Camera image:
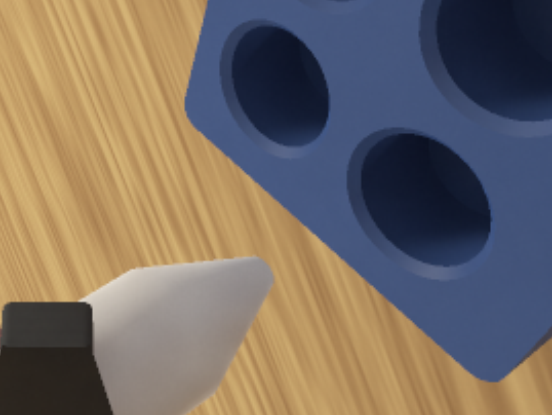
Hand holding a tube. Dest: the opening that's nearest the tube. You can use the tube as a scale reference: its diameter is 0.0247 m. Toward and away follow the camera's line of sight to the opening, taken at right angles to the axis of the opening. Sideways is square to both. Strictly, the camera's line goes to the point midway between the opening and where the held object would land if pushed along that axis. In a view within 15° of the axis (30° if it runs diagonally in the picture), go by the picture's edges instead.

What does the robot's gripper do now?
Swing the tube's back end 2.3° nearer to the camera, pivoting on its tip. Move the tube 4.6 mm toward the bottom of the picture and 2.2 mm nearer to the camera. Then slide it straight in.
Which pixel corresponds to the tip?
(261, 271)
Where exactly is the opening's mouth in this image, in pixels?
(414, 205)
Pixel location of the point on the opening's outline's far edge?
(371, 231)
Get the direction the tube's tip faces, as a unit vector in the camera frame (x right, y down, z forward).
[0.81, -0.42, 0.41]
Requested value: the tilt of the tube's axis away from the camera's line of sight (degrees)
57.6°
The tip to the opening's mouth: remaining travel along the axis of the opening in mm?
37.5 mm
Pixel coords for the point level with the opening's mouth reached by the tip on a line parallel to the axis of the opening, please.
(393, 190)
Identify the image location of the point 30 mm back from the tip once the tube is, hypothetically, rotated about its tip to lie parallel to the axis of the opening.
(131, 351)
